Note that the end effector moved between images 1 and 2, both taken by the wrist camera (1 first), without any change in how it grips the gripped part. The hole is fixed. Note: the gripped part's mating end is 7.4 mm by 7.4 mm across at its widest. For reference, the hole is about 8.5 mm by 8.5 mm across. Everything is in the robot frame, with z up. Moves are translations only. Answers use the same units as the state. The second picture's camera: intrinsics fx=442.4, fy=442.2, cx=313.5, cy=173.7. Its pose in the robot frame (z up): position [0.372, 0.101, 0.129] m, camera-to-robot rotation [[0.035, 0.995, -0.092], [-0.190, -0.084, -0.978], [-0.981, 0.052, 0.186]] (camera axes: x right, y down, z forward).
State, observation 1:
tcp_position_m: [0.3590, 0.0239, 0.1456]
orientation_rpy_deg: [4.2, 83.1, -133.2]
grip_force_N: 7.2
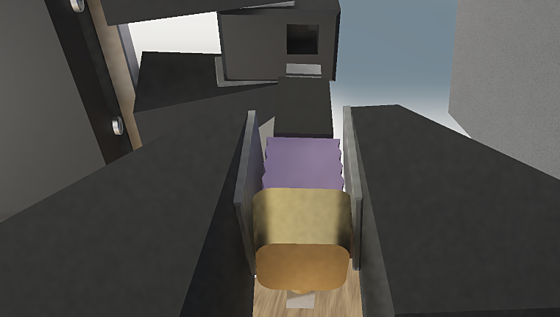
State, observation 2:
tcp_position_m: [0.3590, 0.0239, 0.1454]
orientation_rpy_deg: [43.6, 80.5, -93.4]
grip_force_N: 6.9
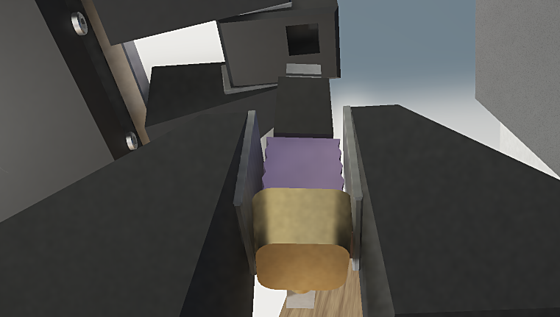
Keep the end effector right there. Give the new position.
[0.3590, 0.0239, 0.1454]

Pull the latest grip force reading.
6.9 N

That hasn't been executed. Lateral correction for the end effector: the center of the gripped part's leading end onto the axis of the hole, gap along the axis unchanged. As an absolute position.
[0.3602, 0.0225, 0.1449]
